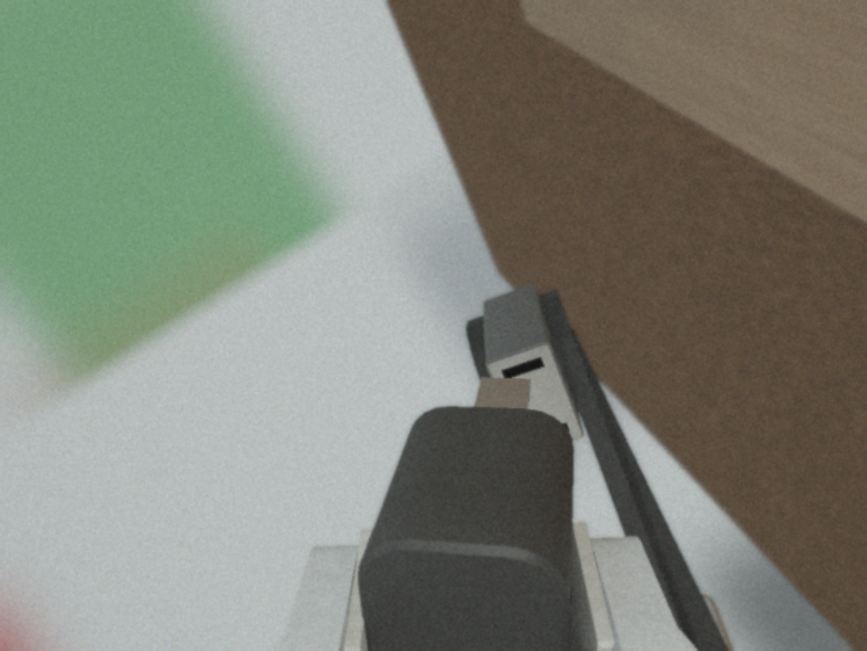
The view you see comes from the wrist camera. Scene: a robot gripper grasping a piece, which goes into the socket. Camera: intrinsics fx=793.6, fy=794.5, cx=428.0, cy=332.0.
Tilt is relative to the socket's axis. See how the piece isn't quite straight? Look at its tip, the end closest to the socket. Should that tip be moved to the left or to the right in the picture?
Left
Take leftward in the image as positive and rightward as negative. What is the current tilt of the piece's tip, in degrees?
-8°
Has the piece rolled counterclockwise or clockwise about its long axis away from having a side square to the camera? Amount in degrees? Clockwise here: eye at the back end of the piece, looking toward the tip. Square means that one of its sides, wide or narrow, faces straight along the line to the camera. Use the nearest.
counterclockwise, 10 deg
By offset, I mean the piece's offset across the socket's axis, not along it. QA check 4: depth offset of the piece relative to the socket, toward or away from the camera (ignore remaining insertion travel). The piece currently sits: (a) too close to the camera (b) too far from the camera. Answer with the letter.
a
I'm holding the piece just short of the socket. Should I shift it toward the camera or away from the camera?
I should shift it away from the camera.
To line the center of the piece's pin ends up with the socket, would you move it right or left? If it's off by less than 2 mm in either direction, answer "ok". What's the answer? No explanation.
right
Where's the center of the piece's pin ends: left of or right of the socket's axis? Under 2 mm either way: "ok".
left
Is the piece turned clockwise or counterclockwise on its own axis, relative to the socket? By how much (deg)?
clockwise, 19 deg
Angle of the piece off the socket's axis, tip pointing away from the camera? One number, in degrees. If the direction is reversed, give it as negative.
-1
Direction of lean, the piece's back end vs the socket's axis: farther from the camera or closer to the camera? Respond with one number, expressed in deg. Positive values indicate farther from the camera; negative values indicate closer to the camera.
1
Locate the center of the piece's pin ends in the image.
(507, 424)
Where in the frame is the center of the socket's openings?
(536, 401)
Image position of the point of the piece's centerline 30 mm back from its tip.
(478, 588)
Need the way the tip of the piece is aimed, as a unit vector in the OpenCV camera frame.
[0.18, -0.43, 0.89]
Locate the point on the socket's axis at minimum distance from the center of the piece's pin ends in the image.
(550, 485)
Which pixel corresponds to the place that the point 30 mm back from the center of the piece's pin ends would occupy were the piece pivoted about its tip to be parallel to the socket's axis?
(522, 581)
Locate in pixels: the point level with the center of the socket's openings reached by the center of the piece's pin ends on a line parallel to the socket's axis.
(500, 349)
